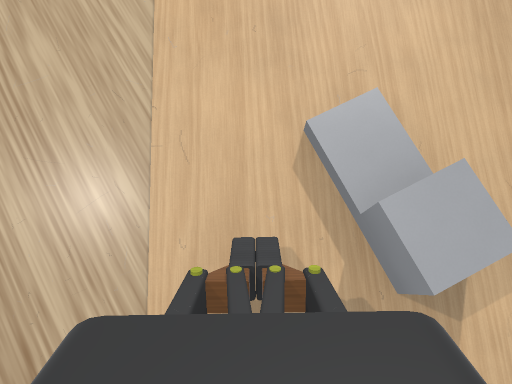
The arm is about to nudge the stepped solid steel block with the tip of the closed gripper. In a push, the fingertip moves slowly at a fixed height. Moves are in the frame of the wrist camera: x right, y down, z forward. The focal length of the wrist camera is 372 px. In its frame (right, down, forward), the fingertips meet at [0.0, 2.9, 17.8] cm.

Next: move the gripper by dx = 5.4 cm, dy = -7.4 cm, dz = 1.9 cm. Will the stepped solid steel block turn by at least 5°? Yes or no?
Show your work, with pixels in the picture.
The push goes from [255, 252] to [357, 107].
In the picture, it goes mostly up.
The center of mass is at [408, 205]. Projected to the push's height, it's at [402, 208].
The push's line passes left of the center of mass.
Pushing up, left of the center of mass, turns it clockwise.
Answer: Yes

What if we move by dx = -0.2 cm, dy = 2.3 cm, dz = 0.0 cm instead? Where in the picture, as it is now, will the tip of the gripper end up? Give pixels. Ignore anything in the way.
[250, 300]

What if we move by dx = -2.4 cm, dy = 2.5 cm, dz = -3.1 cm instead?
[194, 329]

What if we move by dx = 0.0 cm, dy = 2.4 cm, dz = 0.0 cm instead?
[255, 302]

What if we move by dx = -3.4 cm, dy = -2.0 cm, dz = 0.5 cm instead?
[186, 211]
